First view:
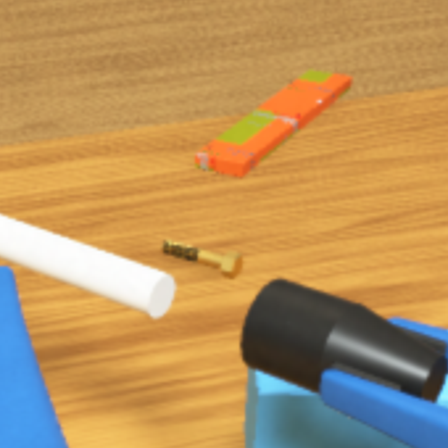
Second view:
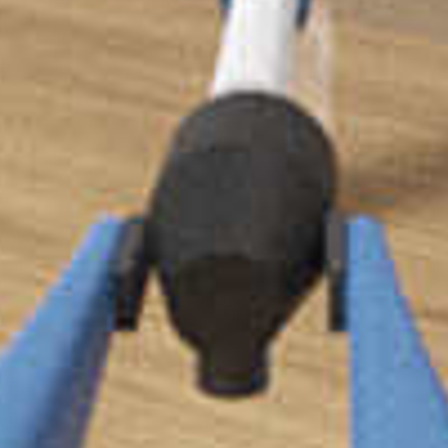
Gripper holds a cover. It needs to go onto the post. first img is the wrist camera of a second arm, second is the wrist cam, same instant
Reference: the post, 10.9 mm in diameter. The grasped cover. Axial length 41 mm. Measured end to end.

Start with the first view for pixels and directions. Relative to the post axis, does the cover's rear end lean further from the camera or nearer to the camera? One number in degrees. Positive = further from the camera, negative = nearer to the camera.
-1.3
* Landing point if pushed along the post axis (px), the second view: (261, 104)
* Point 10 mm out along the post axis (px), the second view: (244, 138)
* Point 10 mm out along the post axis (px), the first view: (196, 309)
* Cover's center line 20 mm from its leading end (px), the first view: (345, 351)
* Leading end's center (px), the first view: (266, 323)
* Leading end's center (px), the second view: (252, 173)
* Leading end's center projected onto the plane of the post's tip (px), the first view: (166, 287)
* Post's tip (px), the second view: (248, 115)
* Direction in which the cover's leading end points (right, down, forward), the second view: [0.02, -0.38, 0.92]
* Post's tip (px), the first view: (161, 296)
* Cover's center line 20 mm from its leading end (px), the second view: (240, 232)
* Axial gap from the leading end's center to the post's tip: 27.7 mm

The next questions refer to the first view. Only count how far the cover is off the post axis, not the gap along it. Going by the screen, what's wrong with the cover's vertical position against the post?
It's high

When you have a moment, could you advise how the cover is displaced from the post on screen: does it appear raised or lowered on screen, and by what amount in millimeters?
Raised, 2.4 mm
